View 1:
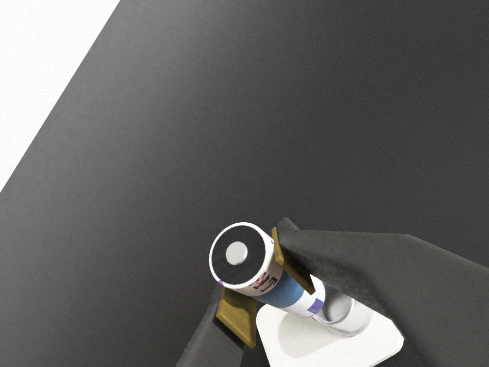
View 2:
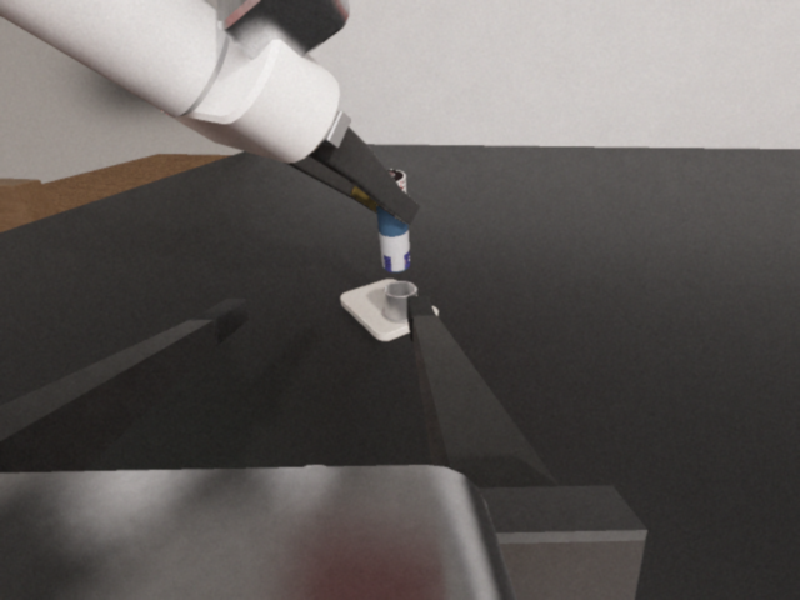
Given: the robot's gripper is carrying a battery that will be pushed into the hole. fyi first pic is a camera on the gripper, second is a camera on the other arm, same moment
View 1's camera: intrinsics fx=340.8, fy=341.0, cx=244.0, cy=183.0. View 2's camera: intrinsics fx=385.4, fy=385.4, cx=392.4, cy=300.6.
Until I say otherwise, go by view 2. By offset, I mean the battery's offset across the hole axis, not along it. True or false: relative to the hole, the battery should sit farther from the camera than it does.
False
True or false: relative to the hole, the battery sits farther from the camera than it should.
True
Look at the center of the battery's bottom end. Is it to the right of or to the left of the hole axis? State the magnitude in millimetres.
Left, 2.4 mm
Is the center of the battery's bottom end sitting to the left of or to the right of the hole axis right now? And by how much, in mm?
Left, 2.4 mm
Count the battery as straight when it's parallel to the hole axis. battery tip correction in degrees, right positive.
-2
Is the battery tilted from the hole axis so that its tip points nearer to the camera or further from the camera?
Further
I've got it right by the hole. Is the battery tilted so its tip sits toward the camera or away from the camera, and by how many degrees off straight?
Tip away from the camera, 11°
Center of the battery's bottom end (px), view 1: x=303, y=294
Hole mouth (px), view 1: x=328, y=298
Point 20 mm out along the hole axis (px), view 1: x=310, y=288
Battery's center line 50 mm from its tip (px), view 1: x=262, y=269
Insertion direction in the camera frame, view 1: [0.59, 0.45, 0.67]
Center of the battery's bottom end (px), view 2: x=396, y=264
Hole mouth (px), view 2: x=400, y=288
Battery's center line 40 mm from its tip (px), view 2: x=392, y=217
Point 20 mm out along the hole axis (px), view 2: x=399, y=265
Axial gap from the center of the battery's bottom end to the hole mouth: 19.0 mm
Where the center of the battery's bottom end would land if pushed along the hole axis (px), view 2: x=396, y=286
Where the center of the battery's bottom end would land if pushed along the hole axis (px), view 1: x=321, y=302
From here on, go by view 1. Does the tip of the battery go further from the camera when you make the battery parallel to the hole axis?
No
